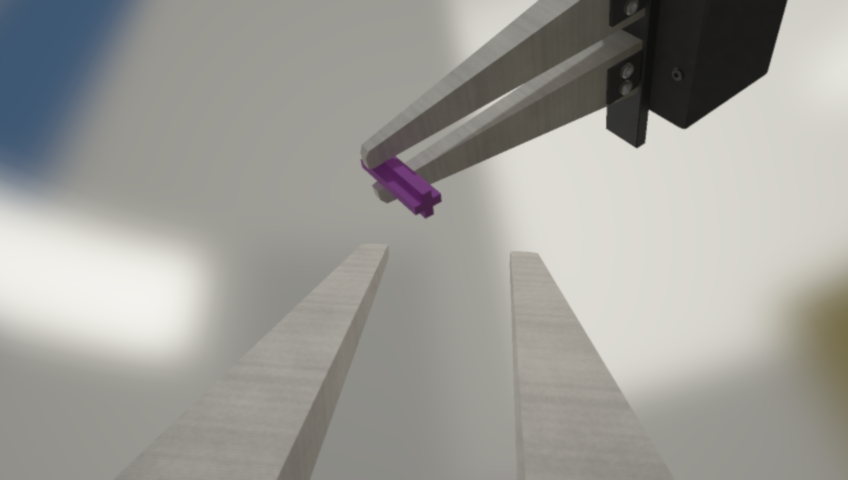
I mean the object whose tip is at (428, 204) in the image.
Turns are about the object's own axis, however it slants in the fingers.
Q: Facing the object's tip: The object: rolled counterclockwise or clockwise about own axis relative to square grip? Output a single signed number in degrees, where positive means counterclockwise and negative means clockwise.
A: -8.6
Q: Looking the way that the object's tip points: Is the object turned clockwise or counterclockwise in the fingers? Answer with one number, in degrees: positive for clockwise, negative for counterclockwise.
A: -8.6
